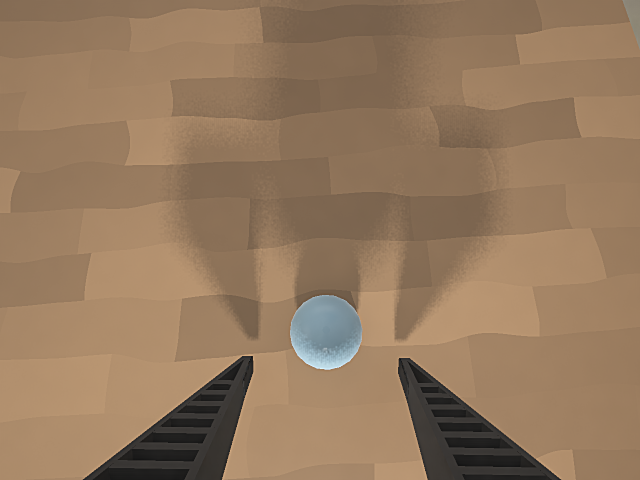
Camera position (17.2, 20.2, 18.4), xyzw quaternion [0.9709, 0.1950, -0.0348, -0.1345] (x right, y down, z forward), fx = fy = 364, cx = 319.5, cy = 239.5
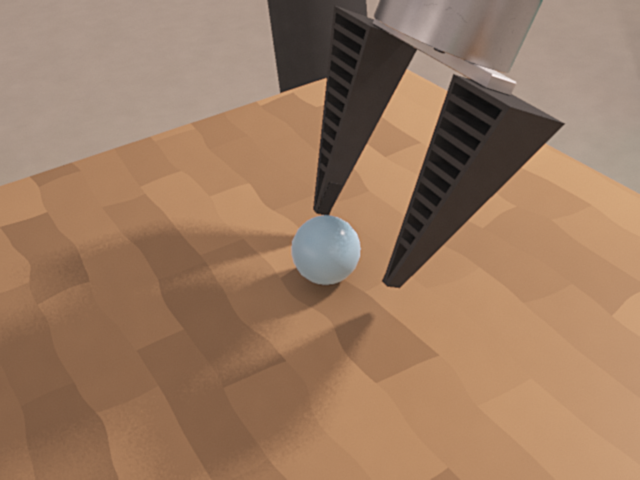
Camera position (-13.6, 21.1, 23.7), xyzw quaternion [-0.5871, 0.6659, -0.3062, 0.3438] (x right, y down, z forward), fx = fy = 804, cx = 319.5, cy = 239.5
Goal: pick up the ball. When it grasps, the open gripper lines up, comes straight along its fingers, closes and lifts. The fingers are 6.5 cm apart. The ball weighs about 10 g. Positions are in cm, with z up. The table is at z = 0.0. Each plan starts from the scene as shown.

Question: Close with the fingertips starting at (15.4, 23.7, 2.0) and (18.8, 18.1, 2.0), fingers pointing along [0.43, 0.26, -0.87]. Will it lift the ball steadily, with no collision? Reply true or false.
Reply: true

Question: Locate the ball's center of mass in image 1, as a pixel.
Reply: (326, 331)

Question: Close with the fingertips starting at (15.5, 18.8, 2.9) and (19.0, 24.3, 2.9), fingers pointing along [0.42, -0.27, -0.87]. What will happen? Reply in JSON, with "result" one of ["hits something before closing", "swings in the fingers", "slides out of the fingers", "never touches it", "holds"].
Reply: {"result": "slides out of the fingers"}

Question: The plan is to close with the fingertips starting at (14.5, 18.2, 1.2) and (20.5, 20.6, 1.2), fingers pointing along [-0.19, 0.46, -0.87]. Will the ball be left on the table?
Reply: Yes

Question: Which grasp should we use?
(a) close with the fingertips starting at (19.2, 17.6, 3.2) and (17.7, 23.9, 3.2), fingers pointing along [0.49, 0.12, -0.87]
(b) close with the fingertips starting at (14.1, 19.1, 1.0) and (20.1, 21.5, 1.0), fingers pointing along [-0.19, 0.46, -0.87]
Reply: (b)
